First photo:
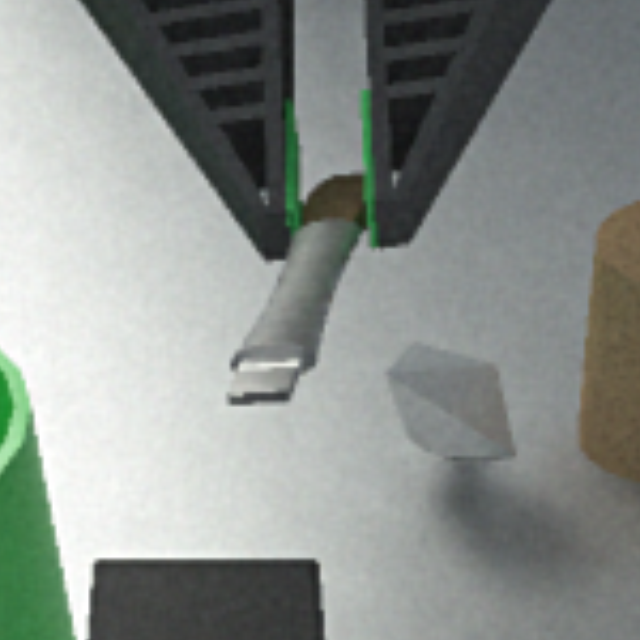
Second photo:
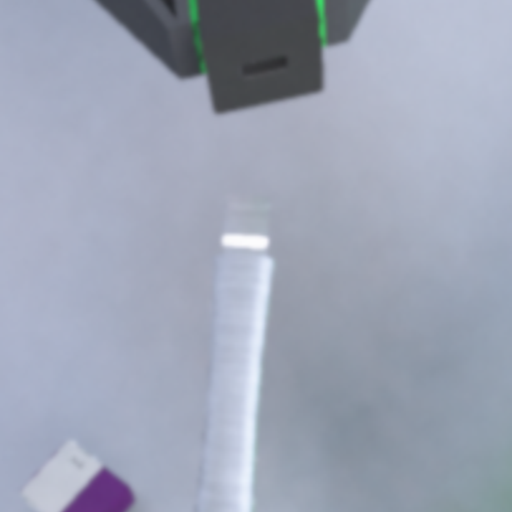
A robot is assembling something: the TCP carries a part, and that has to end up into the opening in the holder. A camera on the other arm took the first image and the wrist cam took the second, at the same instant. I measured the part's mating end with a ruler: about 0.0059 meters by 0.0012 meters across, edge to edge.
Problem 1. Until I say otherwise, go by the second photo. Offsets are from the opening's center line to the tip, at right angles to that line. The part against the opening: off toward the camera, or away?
toward the camera
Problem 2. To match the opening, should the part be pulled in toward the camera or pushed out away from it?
Pushed out
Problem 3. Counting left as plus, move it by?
-5 mm
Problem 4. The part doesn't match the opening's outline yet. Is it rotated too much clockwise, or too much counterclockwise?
It's rotated too much clockwise.
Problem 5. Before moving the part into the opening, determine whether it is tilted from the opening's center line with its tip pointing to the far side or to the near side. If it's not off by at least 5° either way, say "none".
near side
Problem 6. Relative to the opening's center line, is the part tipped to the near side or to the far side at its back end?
far side
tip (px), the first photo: [257, 398]
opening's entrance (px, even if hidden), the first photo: [205, 615]
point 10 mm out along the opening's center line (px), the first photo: [205, 530]
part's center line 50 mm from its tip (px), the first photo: [327, 235]
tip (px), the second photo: [248, 198]
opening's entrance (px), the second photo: [264, 67]
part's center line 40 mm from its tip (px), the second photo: [226, 484]
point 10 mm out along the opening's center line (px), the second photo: [271, 116]
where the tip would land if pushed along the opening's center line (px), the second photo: [231, 64]
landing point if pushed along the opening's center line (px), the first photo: [265, 600]
